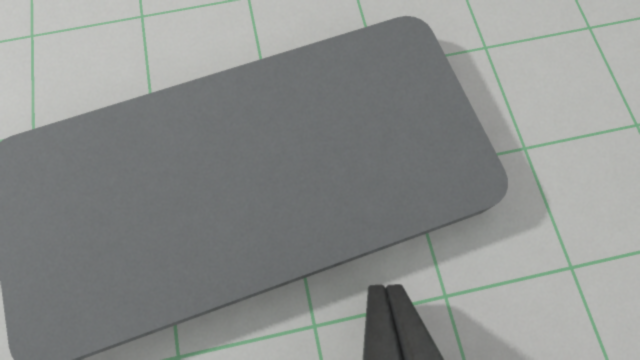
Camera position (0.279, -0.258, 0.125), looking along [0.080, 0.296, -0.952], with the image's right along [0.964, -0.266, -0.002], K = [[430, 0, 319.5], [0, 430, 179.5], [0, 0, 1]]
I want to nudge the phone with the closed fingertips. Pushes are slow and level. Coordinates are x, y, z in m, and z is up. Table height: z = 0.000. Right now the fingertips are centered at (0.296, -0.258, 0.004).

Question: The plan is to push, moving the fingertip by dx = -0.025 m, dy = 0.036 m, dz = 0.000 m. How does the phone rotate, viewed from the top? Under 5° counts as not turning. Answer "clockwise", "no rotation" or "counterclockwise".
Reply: no rotation
